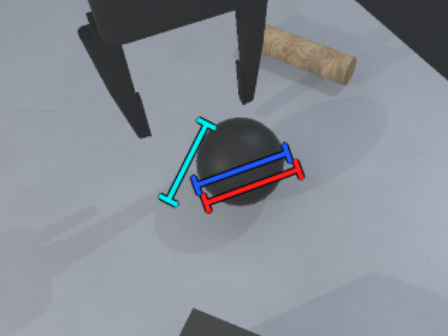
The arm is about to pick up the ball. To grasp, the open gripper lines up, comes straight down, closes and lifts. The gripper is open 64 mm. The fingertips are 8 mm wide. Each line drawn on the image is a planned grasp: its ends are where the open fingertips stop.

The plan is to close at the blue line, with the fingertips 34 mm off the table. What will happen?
It's held firmly, and lifts cleanly.
